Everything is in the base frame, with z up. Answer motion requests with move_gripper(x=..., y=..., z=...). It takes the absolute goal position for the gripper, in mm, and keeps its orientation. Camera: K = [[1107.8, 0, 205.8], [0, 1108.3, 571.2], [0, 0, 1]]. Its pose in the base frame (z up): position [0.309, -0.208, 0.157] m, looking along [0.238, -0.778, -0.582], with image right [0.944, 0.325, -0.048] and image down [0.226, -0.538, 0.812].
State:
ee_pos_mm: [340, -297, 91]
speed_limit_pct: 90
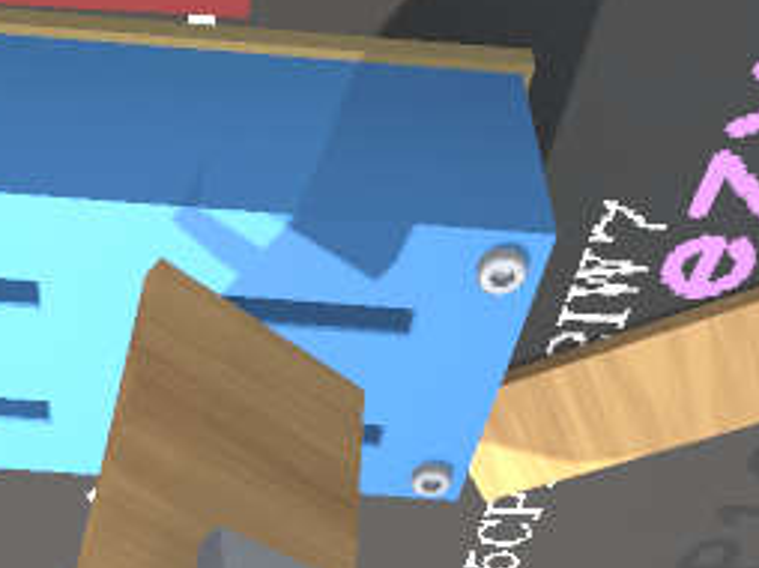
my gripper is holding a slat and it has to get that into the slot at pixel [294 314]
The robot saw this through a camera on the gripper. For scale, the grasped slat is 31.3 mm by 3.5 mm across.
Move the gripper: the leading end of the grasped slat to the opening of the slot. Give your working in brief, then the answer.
Now at [340, -297, 91]
Move by [7, -6, -13]
x: 340 + 7 = 347
y: -297 - 6 = -303
z: 91 - 13 = 78
Final answer: move_gripper(x=347, y=-303, z=78)
